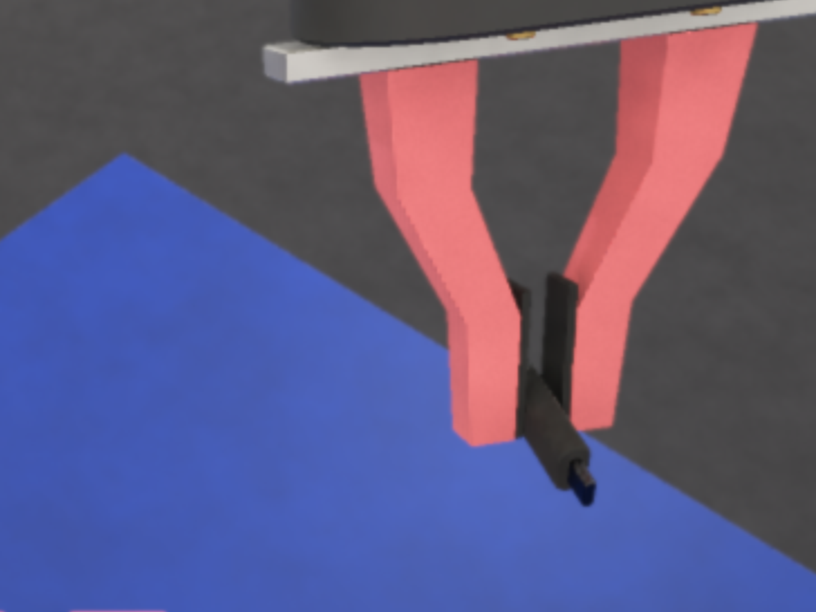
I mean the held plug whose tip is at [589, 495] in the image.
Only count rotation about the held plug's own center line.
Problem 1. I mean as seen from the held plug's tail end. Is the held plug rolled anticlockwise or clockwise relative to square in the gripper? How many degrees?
Clockwise, 10°
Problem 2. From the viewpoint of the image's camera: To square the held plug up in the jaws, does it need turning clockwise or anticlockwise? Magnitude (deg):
Clockwise, 10°
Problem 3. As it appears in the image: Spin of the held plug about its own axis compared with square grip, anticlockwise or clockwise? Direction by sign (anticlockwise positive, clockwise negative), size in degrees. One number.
10
